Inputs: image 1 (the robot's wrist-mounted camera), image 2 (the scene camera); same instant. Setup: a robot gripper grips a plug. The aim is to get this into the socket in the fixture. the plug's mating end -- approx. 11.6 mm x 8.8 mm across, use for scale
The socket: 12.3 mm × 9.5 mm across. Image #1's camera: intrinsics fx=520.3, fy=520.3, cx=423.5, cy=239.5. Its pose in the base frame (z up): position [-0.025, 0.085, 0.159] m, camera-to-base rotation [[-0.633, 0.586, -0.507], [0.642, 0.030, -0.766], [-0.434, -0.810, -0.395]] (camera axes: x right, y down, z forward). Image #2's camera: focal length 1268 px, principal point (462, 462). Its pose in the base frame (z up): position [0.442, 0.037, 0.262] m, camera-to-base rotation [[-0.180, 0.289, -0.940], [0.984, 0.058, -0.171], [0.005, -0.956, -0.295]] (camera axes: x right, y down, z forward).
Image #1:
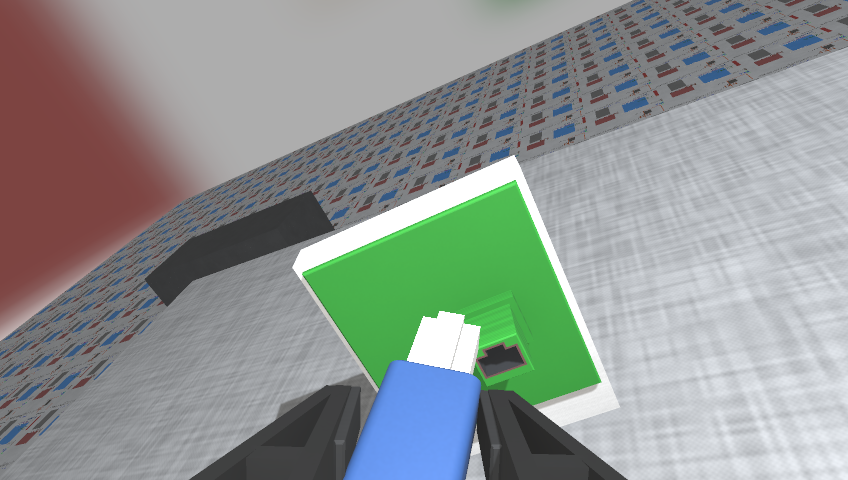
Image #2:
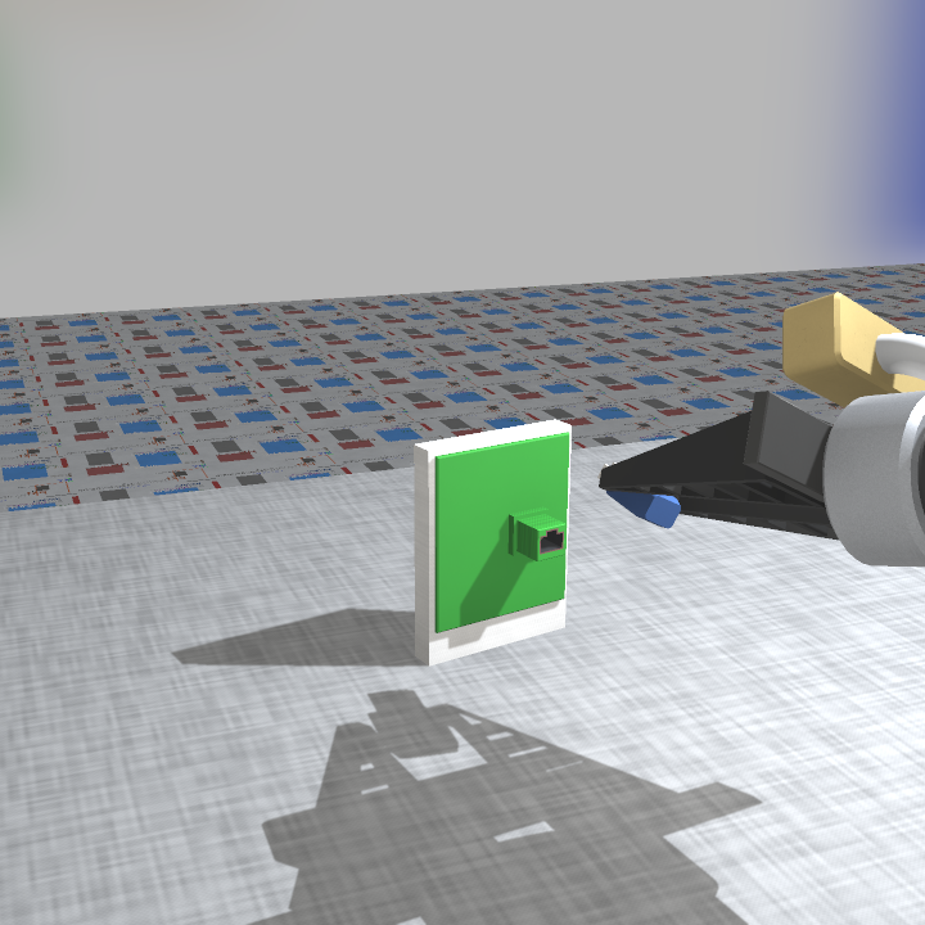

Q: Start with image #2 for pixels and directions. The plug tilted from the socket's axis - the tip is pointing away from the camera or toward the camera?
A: away
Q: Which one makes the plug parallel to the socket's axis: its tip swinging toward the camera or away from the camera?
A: toward
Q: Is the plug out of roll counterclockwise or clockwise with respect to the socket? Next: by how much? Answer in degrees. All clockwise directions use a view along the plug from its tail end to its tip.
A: clockwise, 27 deg
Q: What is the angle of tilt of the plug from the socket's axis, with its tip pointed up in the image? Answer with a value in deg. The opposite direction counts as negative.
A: 8
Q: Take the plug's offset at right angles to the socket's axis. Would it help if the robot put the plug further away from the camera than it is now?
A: Yes
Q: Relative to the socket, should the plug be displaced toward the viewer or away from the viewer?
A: Away from the viewer
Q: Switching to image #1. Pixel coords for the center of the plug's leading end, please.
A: (451, 332)
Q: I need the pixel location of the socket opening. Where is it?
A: (501, 361)
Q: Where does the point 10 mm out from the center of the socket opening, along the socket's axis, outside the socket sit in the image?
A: (505, 384)
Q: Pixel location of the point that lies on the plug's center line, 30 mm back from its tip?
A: (412, 463)
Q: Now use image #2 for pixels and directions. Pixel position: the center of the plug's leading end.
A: (611, 475)
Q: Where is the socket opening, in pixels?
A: (551, 542)
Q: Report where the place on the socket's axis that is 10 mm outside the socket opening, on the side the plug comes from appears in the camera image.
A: (565, 549)
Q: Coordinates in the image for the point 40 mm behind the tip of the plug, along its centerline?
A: (654, 505)
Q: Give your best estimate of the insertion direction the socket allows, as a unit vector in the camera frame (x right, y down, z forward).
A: [-0.55, -0.25, 0.80]
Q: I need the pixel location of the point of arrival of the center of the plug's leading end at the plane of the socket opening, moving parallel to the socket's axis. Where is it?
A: (556, 453)
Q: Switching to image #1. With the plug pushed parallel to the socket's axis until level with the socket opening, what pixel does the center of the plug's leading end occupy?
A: (446, 247)
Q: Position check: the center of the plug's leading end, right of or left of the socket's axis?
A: left
